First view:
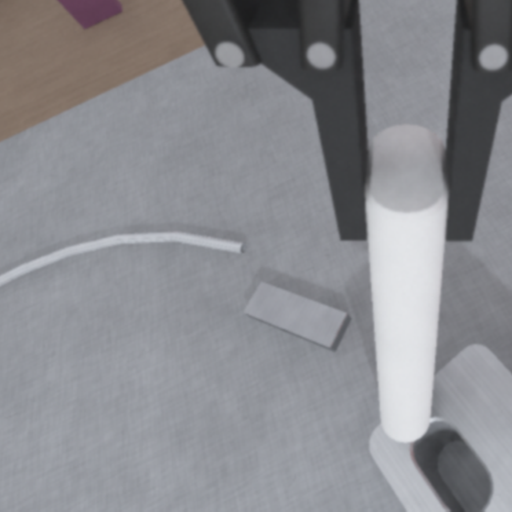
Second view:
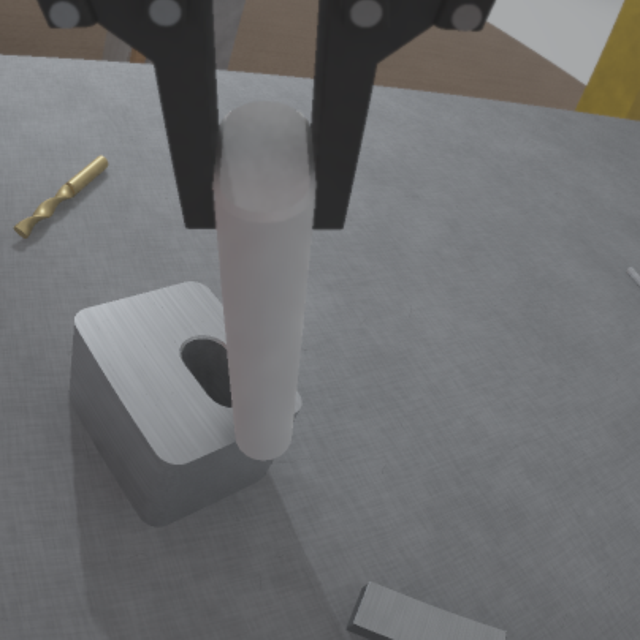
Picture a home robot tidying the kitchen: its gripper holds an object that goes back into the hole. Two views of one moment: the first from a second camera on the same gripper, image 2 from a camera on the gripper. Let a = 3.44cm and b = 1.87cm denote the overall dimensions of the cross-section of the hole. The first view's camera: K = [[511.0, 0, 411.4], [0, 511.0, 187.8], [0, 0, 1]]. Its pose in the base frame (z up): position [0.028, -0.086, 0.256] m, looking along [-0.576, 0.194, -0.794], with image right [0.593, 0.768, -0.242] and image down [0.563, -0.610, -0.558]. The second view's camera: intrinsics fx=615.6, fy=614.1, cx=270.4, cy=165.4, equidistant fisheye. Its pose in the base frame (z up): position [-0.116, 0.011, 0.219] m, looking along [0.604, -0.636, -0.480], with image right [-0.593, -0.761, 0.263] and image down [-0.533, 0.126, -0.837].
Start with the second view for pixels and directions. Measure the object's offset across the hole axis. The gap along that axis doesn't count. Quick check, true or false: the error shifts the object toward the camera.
True
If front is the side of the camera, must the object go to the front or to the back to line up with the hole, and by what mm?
To the back, 18 mm.
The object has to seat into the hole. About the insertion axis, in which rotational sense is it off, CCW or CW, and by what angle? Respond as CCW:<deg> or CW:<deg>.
CW:36
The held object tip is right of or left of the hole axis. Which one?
right
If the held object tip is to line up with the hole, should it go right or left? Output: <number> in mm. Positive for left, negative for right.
20
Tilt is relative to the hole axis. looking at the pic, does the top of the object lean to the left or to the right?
left
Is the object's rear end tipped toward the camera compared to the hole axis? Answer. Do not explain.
yes
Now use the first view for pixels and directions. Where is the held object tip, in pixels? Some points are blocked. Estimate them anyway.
[405, 397]
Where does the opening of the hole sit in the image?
[450, 465]
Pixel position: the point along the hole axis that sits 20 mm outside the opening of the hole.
[439, 458]
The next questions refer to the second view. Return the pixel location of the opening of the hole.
[218, 370]
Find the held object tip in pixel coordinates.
[263, 415]
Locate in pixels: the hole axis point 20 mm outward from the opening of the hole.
[230, 334]
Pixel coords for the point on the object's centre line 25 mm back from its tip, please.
[263, 381]
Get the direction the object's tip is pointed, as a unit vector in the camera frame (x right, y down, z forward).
[-0.01, 0.74, 0.67]
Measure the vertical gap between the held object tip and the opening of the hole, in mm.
7 mm
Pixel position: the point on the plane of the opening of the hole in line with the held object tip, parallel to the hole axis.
[258, 427]
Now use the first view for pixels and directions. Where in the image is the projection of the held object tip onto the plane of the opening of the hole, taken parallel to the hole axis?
[410, 401]
